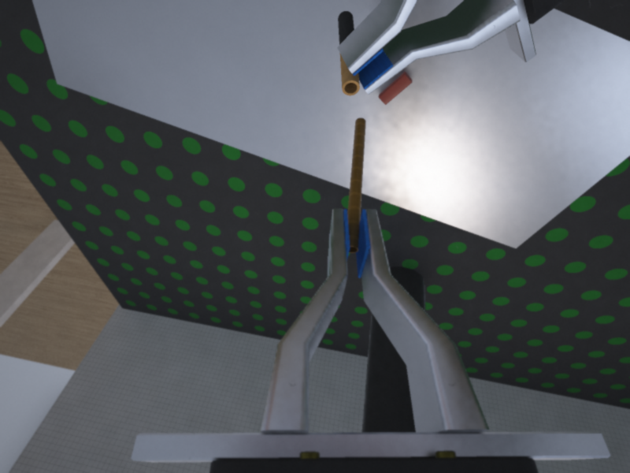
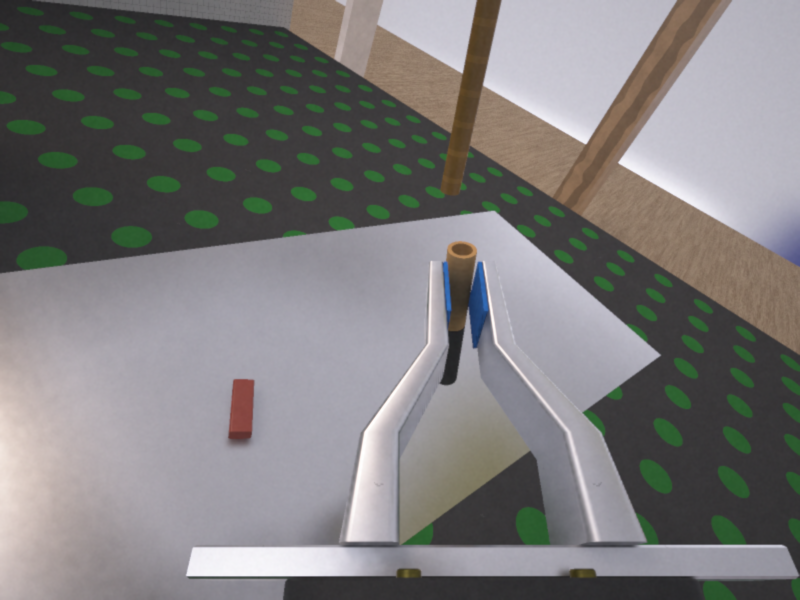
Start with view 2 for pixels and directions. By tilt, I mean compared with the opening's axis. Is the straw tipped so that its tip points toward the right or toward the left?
Its tip points toward the left.
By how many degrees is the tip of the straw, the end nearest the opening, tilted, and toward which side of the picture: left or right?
5.6° to the left
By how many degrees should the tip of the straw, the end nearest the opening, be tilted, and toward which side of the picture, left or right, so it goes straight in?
5.6° to the right
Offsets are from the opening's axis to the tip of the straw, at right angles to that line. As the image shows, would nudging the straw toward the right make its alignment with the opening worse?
No
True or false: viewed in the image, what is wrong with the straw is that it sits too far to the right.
False
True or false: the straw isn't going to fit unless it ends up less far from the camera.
False
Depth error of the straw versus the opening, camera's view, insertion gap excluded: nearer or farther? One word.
nearer
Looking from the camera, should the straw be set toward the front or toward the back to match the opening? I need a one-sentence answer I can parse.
It should be set toward the back.
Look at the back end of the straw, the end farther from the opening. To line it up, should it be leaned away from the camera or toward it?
Toward it
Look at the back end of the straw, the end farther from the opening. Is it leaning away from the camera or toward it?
Away
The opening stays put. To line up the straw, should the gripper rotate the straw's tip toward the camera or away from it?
Rotate the tip 4.8° away from the camera.
